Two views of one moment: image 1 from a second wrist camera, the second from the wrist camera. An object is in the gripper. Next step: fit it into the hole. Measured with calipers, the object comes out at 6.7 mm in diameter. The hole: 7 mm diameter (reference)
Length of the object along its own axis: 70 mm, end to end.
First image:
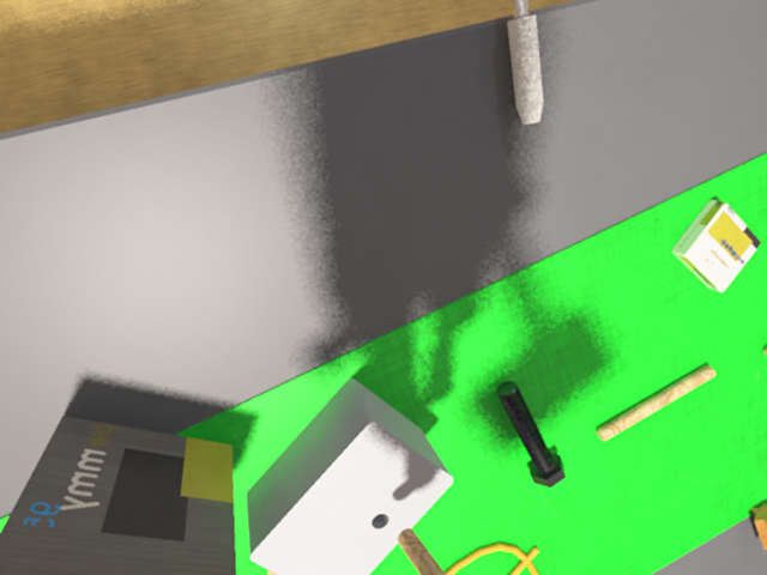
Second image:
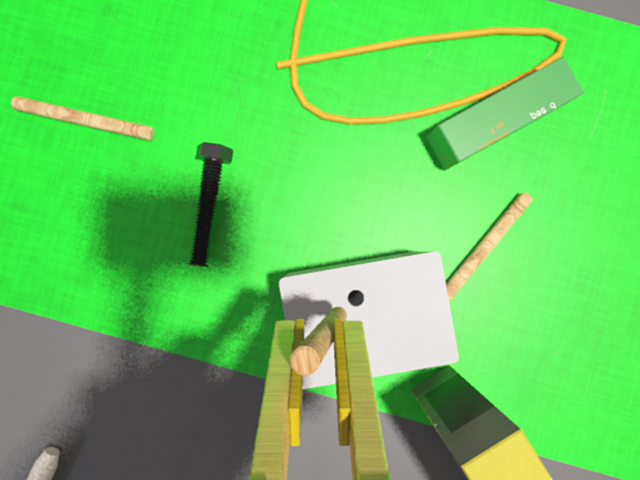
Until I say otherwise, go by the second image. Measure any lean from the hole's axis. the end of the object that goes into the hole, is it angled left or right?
right
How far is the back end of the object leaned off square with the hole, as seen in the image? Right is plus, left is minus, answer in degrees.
-9°
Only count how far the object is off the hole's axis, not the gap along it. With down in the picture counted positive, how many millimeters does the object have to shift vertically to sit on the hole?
-4 mm
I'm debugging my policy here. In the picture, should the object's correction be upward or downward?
Upward
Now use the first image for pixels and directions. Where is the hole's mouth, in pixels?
[380, 521]
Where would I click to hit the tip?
[405, 535]
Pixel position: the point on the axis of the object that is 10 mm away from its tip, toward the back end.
[418, 553]
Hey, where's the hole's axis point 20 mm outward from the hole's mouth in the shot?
[395, 560]
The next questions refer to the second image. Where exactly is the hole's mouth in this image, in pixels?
[355, 298]
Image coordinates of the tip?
[338, 315]
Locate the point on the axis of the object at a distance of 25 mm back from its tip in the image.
[330, 326]
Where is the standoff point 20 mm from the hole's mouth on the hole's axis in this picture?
[360, 304]
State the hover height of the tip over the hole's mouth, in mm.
18
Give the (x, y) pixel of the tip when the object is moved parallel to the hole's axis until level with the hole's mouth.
[336, 308]
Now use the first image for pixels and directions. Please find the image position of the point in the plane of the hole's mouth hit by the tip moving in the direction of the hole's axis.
[390, 501]
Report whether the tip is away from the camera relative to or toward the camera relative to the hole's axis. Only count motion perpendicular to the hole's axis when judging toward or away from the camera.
toward
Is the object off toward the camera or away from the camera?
toward the camera
